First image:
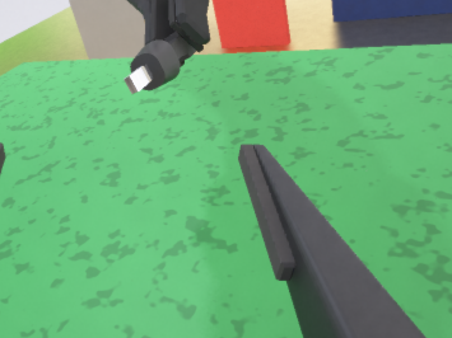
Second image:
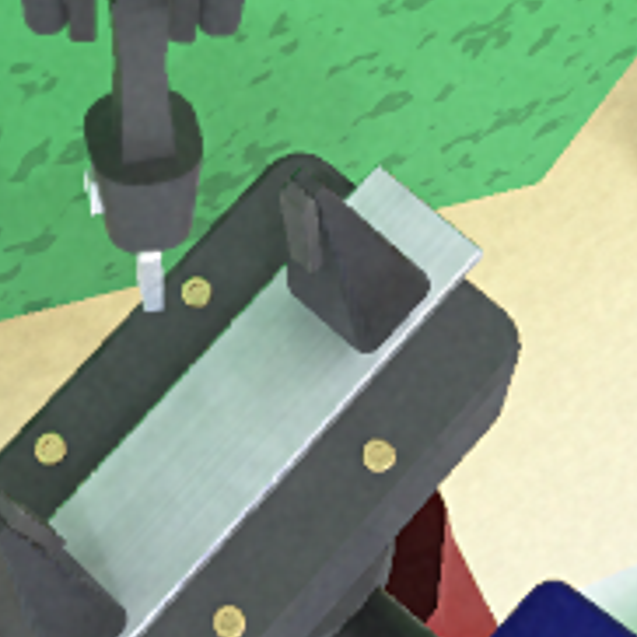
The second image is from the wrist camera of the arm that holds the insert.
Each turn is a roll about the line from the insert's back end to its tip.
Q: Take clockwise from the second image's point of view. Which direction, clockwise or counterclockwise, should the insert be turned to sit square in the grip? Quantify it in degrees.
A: 11° clockwise
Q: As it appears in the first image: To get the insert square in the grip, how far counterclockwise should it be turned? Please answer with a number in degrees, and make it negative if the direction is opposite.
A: 11
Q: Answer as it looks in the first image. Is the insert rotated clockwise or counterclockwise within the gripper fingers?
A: Clockwise
